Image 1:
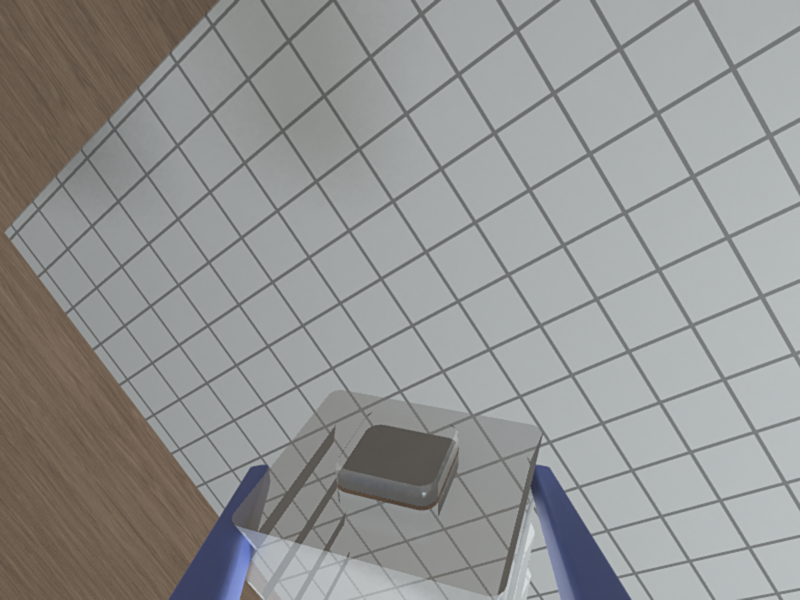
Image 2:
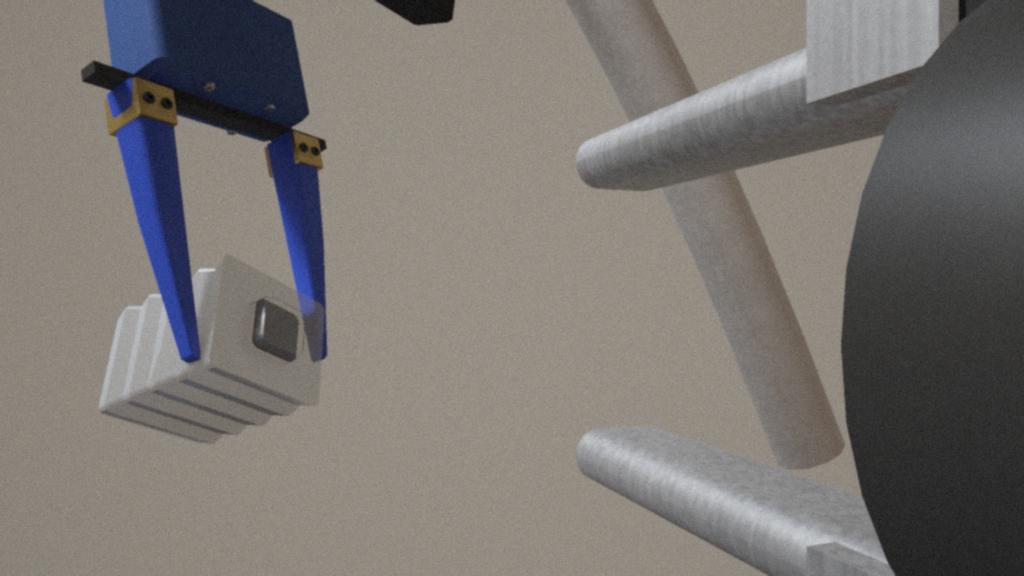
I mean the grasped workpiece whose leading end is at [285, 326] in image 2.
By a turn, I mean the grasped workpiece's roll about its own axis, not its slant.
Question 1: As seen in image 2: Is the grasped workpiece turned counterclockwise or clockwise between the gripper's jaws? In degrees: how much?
Clockwise, 20°

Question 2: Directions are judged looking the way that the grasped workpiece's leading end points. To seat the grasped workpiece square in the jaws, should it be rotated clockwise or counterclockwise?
Clockwise

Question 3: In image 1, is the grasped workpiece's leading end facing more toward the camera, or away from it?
Toward
